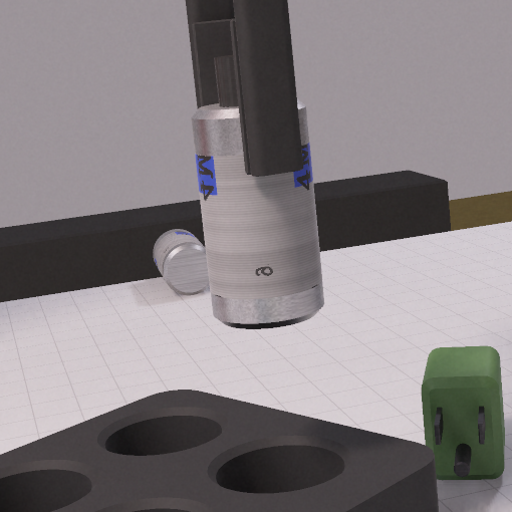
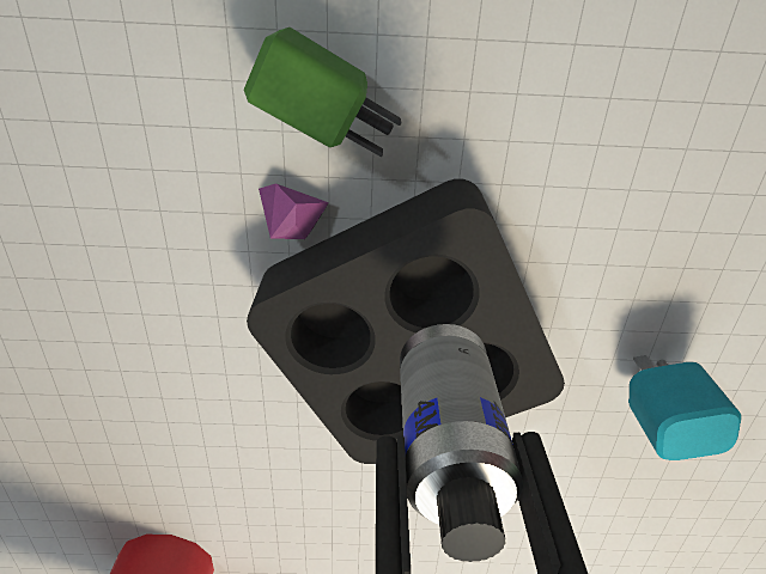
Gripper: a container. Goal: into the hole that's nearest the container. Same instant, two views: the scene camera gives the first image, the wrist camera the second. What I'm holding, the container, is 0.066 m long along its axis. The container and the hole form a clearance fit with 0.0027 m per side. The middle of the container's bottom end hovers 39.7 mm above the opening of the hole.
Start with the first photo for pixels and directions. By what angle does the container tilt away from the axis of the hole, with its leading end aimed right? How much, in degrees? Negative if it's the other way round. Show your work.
Leading end at [269, 315]
30 mm back along its center line: [257, 200]
If it were straight, that would be at [257, 200]
The difference has a component of 0.0 px right
At about 3.98 px/mm, that's 0.0 / 3.98 = 0.0 mm
Its back end leans asin(0.0 / 30) = 0° that way
=> 0
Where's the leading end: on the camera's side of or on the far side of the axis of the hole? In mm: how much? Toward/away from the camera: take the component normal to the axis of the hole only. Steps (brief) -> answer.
The first photo: leading end at [269, 315], hole at [279, 462]
The second photo: leading end at [442, 355], hole at [431, 296]
Let g be the gap along the axis, d the offset away from the first photo's camera, and s the offset to the right in the first photo
s ≈ 1.3 mm
In the first photo it looks 36.9 mm out along the axis: 0.93 g + 0.38 d = 36.9
In the second photo it looks 0.2 mm across the axis (right is positive): -0.89 d + 0.46 s = 0.2
Solving: g = 39.5 mm, d = 0.4 mm
=> 0.4 mm to the far side
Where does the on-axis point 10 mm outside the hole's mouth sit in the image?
[275, 426]
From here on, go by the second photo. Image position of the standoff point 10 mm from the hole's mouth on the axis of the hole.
[434, 310]
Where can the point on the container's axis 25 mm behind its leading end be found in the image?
[451, 409]
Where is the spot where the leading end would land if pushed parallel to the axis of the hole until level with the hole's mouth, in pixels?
[432, 293]
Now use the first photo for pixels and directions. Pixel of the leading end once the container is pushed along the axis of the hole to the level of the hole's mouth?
[284, 461]
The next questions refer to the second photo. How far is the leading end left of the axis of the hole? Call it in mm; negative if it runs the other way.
-0.2
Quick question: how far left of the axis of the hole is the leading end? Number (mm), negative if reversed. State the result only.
-0.2
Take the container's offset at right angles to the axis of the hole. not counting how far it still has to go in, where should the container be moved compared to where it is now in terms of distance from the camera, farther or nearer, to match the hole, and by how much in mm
farther, 1.4 mm
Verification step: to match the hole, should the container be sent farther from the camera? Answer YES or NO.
YES
